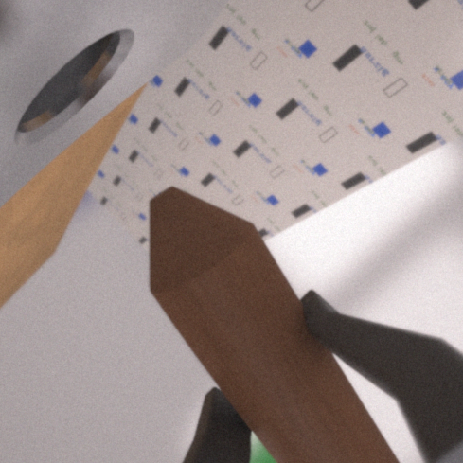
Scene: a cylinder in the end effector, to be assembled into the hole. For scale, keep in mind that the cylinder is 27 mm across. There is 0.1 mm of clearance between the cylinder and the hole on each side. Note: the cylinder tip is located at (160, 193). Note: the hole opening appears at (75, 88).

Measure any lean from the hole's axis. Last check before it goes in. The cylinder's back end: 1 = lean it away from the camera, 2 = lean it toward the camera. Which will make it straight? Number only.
2
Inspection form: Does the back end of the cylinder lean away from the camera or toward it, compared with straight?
The back end leans 6° away from the camera.
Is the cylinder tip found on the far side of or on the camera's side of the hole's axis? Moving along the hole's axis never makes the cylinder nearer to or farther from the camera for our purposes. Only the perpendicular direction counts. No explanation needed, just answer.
Far side
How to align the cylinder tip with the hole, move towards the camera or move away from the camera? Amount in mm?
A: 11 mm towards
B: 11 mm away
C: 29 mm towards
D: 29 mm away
A
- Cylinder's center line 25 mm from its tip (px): (221, 288)
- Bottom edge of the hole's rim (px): (25, 138)
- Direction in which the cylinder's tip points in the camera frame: [-0.49, -0.83, -0.28]
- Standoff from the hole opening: 26 mm
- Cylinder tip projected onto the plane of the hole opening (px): (77, 106)
